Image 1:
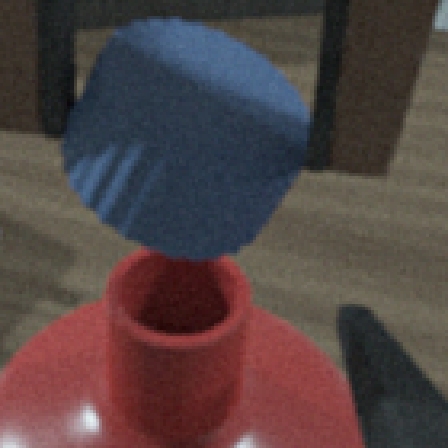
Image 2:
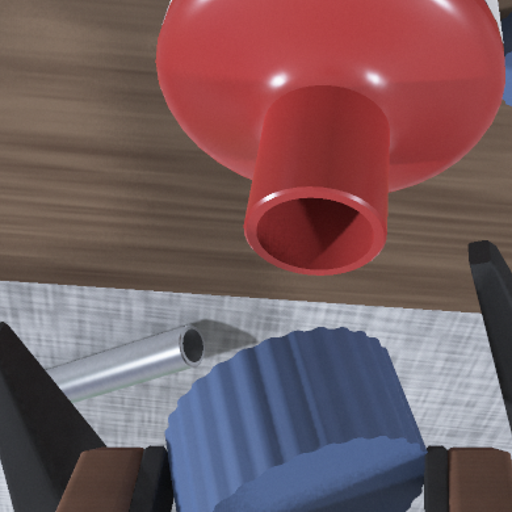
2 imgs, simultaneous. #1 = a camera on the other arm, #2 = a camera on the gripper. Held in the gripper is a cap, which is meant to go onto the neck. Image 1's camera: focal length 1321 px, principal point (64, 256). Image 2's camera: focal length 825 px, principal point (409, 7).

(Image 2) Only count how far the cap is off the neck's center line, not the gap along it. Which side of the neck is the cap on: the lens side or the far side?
the far side
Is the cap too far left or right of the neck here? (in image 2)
left
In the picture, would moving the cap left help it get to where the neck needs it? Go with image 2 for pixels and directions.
No
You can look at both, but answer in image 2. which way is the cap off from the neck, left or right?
left
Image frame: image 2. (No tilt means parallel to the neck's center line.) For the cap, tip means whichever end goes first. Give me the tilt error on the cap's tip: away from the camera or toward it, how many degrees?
Away from the camera, 5°
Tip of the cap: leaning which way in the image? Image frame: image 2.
Left
